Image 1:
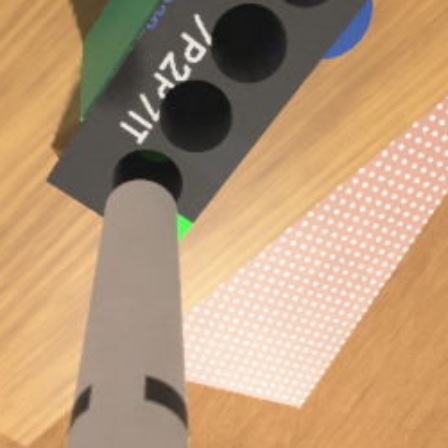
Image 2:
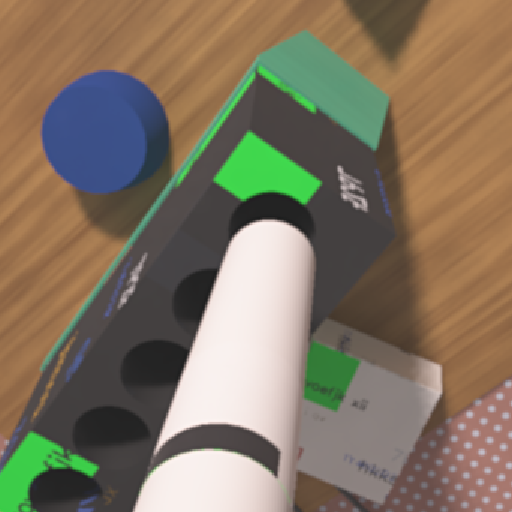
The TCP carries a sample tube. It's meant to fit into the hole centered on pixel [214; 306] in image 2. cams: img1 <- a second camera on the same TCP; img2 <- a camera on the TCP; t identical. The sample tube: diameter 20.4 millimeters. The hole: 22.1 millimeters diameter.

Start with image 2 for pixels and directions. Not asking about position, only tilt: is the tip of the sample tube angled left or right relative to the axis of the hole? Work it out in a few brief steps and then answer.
Tip at [271, 261]
50 mm back along its center line: [248, 365]
If it were straight, that would be at [265, 379]
The difference has a component of 18.6 px left
At about 5.66 px/mm, that's 18.6 / 5.66 = 3.3 mm
Its tail end leans asin(3.3 / 50) = 4° that way, so its tip points right
So: right

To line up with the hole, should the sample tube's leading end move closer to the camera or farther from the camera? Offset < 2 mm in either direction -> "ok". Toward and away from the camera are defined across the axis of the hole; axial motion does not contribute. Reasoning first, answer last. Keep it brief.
Image 2: tip at [271, 261], hole at [214, 306]
Image 1: tip at [141, 211], hole at [195, 117]
Let g be the gap along the axis, d the offset away from image 2's camera, and s the offset to the right in image 2
s ≈ 12.4 mm
In image 2 it looks -12.4 mm out along the axis: 0.47 g + 0.88 d - 0.05 s = -12.4
In image 1 it looks 27.5 mm out along the axis: 0.25 g - 0.97 d - 0.07 s = 27.5
Solving: g = 20.0 mm, d = -24.1 mm
So: farther

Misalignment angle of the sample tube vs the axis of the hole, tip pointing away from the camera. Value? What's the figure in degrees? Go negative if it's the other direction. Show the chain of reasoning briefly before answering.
Tip at [271, 261]
50 mm back along its center line: [248, 365]
If it were straight, that would be at [265, 379]
The difference has a component of 11.6 px closer to the camera
At about 4.79 px/mm, that's 11.6 / 4.79 = 2.4 mm
Its tail end leans asin(2.4 / 50) = 3° that way, so its tip points farther from the camera
So: +3
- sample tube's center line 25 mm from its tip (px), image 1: [139, 254]
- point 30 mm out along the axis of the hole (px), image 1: [194, 146]
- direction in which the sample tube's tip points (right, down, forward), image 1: [-0.09, -0.51, 0.86]
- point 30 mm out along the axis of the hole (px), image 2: [203, 367]
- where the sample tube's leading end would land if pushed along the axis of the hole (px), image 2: [272, 227]
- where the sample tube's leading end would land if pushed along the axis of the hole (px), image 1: [146, 187]

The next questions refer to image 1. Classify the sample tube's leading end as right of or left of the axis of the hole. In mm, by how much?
11.5 mm left

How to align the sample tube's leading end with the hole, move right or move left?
right
